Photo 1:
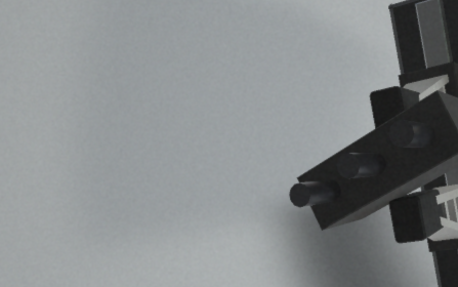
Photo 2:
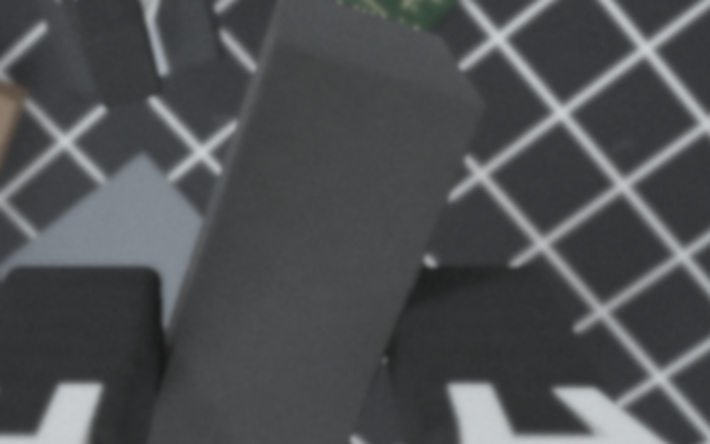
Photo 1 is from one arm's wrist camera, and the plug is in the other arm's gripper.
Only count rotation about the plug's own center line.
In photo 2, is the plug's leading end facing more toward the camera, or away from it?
Away
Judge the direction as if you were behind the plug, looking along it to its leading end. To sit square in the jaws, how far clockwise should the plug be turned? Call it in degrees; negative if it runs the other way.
-18.6
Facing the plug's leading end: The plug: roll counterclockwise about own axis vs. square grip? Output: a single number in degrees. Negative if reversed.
18.6
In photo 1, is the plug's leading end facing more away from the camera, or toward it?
Toward
